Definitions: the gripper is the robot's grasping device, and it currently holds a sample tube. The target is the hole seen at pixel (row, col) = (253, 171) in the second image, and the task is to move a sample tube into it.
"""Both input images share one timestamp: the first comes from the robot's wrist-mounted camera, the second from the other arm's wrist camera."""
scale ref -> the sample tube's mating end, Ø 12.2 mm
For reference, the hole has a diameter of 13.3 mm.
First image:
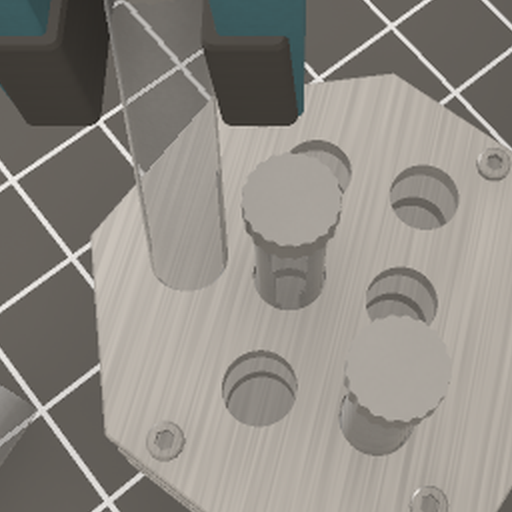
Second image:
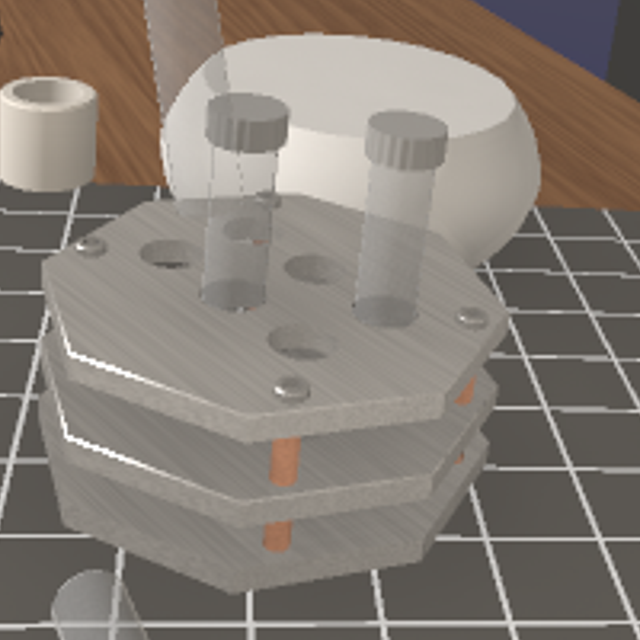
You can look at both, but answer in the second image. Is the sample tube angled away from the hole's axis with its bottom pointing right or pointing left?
right

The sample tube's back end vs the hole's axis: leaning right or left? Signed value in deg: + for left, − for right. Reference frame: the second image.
+12
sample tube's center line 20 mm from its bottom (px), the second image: (194, 99)
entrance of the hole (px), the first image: (317, 171)
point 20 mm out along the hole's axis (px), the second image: (177, 164)
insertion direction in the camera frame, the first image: [-0.07, 0.42, 0.90]

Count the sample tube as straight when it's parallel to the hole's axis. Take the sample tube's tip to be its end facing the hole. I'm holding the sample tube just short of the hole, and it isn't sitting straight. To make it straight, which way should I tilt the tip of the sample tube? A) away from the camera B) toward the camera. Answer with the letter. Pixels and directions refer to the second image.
A

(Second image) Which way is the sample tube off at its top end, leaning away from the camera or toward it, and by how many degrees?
Away from the camera, 9°
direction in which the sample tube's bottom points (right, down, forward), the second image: [0.10, 0.97, 0.23]
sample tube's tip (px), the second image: (210, 209)
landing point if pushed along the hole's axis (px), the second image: (202, 335)
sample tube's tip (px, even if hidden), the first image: (189, 260)
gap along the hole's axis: 25.6 mm
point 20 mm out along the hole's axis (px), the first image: (320, 128)
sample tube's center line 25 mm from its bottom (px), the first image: (177, 166)

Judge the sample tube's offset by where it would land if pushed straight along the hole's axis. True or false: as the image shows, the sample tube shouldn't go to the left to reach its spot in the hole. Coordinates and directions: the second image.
False

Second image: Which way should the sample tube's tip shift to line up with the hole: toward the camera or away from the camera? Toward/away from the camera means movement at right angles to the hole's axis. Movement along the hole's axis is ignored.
away
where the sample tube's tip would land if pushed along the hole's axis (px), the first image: (200, 304)

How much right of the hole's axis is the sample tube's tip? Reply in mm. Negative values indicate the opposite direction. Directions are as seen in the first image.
-22.7
